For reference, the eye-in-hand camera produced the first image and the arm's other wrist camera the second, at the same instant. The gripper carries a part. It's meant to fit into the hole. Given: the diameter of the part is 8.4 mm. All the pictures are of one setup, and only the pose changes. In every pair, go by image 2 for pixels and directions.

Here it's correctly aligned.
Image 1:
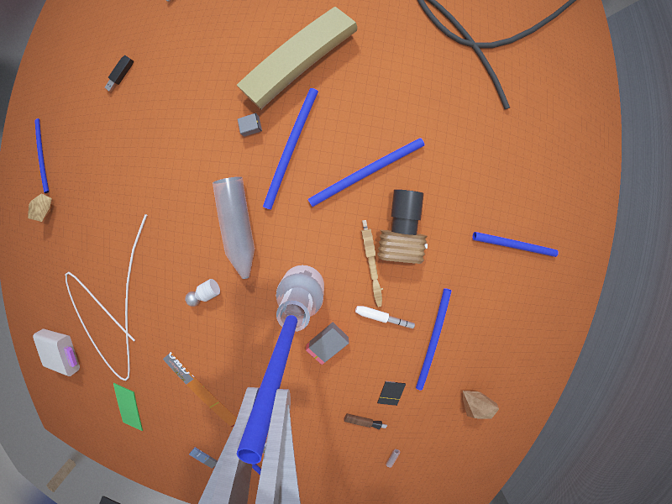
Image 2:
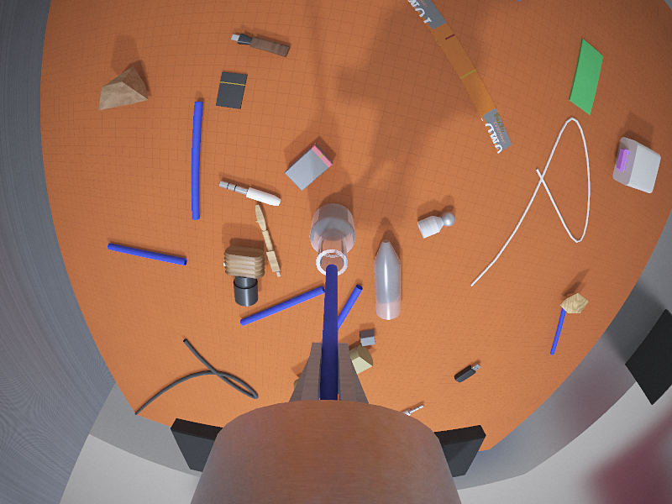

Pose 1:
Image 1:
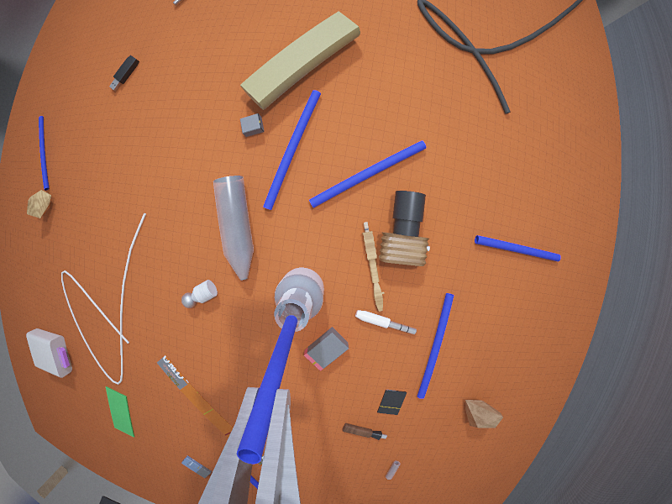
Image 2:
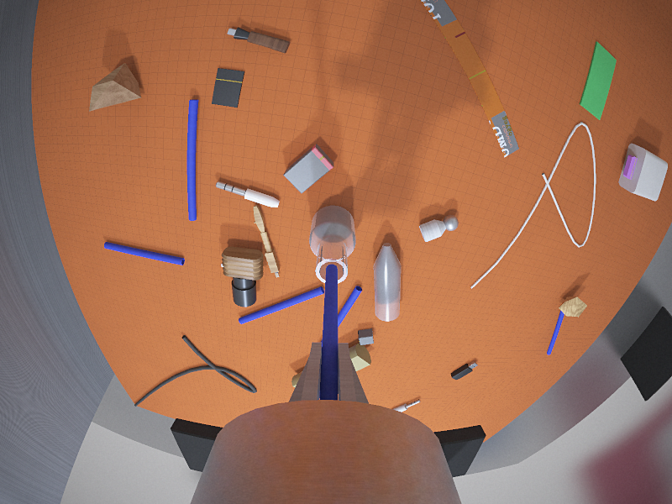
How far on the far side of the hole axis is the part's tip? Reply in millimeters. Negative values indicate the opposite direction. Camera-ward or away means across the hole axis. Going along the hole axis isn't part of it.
-3.3

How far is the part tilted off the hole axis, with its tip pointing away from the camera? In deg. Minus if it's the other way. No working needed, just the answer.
3
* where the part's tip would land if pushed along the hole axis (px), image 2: x=331, y=268
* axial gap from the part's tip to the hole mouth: 1.0 mm

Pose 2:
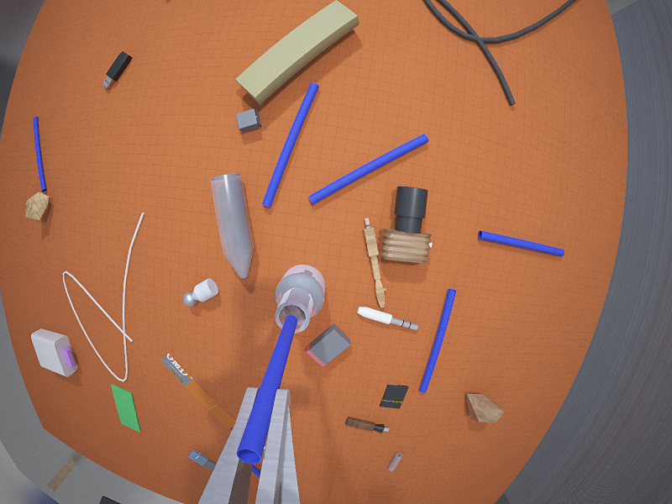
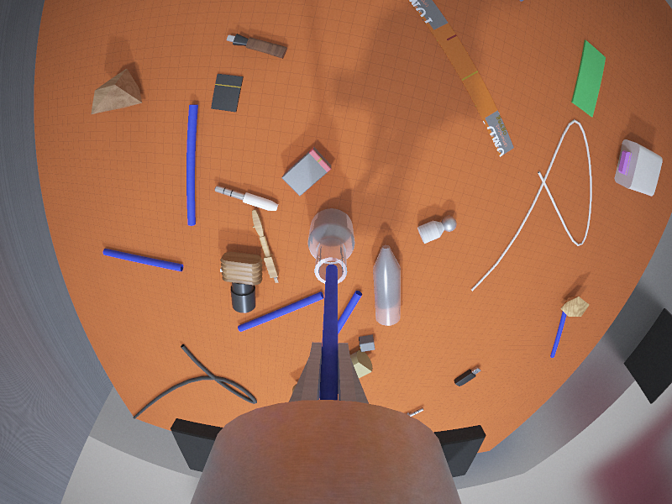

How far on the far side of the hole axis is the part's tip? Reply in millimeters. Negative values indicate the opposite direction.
-2.3

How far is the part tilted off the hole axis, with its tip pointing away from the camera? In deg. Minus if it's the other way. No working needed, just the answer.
0
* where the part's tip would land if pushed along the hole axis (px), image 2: x=331, y=268
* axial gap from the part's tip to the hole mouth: 0.2 mm

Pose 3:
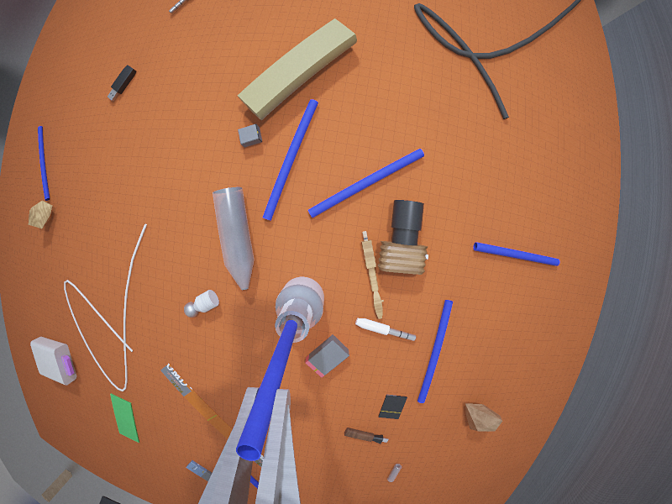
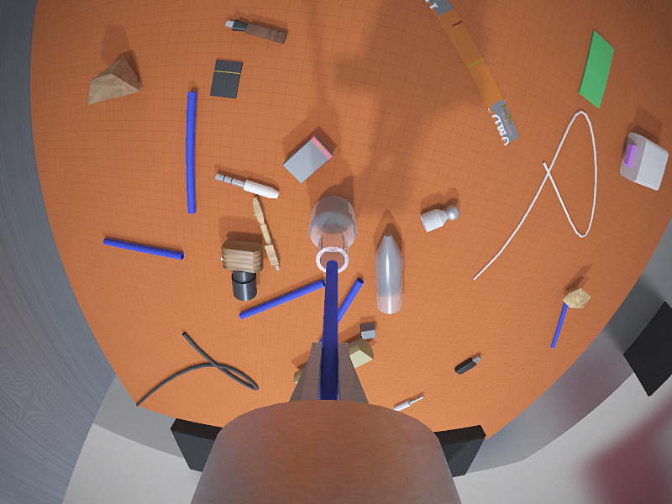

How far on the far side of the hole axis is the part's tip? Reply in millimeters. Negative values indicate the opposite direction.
2.1

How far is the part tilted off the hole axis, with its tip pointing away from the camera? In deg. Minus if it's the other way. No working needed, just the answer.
1
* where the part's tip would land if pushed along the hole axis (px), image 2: x=332, y=262
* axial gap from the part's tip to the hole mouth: 2.5 mm

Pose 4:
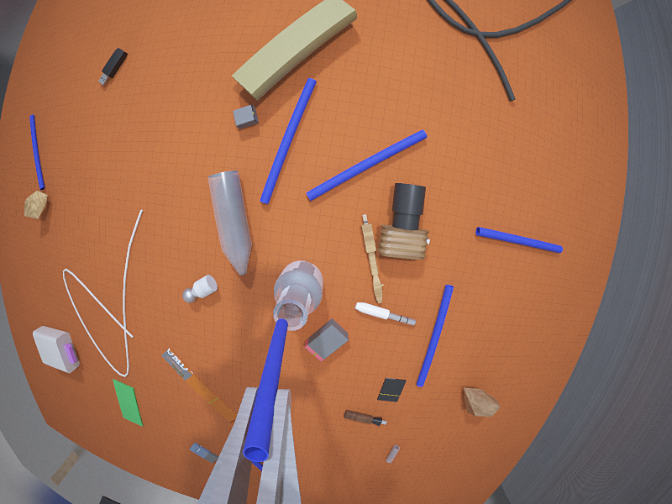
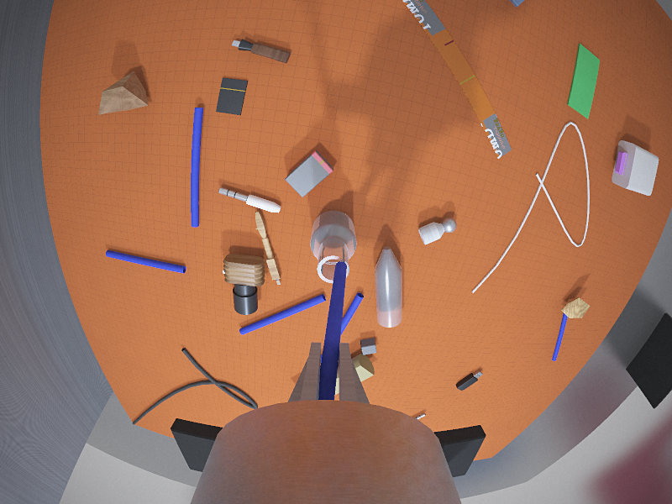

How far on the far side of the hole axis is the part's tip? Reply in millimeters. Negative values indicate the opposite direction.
-5.1

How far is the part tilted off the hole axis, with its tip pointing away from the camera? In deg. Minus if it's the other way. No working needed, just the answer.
-4
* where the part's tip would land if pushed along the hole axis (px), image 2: x=341, y=263
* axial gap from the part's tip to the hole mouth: 3.5 mm
